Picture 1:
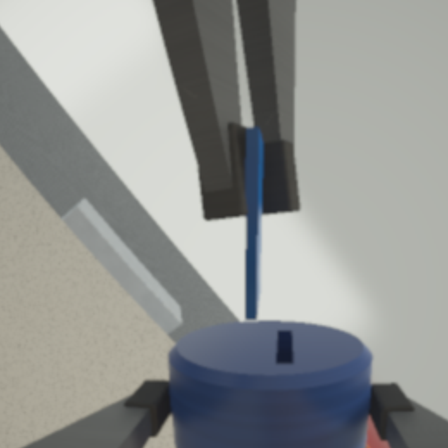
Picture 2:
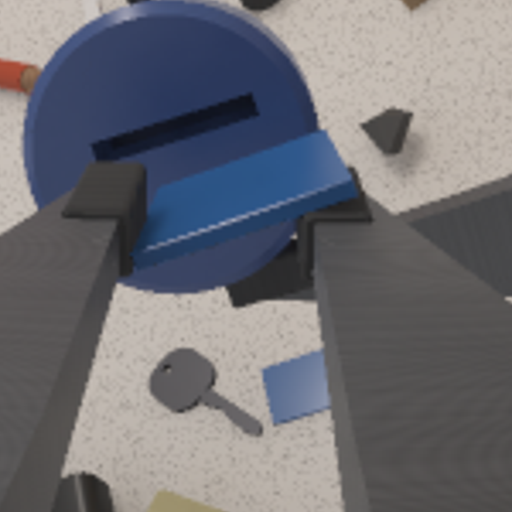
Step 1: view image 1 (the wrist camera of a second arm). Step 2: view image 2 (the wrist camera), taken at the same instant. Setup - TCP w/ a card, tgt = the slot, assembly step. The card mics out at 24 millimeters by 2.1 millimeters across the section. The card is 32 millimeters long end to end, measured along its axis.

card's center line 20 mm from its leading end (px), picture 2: [243, 199]
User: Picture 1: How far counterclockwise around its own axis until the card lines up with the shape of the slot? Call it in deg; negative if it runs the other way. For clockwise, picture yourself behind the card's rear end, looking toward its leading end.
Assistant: -2
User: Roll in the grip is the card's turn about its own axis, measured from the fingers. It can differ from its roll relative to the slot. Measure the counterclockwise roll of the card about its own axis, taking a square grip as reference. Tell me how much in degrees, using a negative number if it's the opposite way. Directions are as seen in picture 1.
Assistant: 21
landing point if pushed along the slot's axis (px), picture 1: [254, 358]
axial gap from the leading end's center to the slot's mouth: 11.1 mm
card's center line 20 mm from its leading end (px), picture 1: [254, 199]
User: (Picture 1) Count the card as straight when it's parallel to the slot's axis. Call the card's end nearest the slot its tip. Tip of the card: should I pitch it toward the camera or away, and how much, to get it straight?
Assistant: Toward, 2°
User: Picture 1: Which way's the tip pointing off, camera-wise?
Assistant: Away from the camera.
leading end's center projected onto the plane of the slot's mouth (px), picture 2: [246, 149]
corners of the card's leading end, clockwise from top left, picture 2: [158, 186], [325, 128], [330, 142], [164, 201]
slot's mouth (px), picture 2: [173, 130]
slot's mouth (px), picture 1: [284, 345]
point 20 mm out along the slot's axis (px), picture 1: [285, 253]
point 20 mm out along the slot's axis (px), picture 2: [156, 157]
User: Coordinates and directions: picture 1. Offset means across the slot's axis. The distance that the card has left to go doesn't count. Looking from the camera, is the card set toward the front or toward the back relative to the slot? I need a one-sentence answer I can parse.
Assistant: It is set toward the front.
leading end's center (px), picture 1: [254, 303]
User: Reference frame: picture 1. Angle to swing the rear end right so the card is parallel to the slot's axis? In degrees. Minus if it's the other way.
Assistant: 0
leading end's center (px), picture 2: [244, 165]
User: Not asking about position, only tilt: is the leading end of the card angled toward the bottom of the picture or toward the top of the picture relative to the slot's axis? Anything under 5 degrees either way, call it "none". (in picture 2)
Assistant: none
